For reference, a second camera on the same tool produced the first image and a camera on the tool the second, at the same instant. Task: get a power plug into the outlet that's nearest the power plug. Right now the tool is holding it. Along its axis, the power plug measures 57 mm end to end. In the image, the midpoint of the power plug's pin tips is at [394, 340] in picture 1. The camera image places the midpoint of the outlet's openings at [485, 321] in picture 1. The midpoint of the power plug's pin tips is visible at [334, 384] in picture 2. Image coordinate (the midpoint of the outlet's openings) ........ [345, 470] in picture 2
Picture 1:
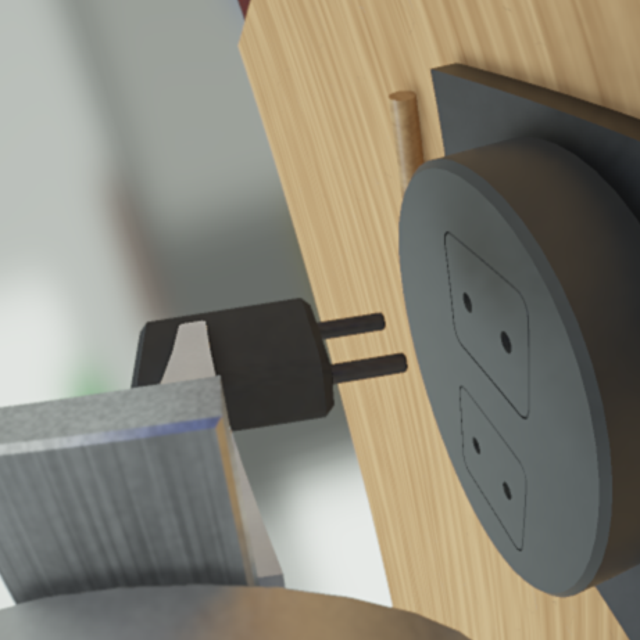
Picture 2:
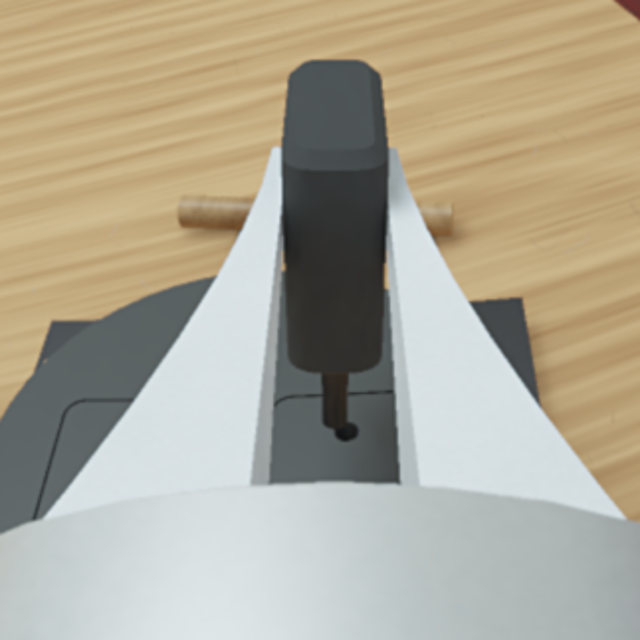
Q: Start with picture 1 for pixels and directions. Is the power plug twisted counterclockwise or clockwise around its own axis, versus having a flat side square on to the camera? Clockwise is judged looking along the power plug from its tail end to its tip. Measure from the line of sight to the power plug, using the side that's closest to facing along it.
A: clockwise
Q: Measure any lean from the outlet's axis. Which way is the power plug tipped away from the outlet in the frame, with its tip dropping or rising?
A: dropping
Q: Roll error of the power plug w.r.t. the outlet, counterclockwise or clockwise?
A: counterclockwise
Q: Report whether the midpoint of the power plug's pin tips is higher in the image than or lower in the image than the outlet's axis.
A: higher
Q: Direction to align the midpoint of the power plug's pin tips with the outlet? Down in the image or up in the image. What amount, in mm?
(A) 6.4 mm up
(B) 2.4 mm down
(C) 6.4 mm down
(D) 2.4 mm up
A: B
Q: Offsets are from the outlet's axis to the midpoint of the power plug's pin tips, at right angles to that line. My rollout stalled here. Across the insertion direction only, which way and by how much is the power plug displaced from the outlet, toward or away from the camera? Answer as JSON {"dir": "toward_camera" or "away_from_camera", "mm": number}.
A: {"dir": "away_from_camera", "mm": 3.2}
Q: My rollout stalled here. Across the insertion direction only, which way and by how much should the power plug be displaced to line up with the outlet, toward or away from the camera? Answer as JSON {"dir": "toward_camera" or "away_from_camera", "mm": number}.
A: {"dir": "toward_camera", "mm": 3.2}
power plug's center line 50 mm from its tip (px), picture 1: [169, 375]
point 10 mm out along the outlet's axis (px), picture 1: [445, 335]
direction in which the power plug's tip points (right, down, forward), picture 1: [0.98, -0.15, -0.08]
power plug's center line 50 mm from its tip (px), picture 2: [334, 139]
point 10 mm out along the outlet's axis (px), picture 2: [339, 438]
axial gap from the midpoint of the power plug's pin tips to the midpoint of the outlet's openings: 20.7 mm
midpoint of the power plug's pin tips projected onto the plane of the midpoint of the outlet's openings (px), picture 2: [346, 453]
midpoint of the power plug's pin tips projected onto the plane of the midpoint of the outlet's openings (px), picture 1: [477, 312]
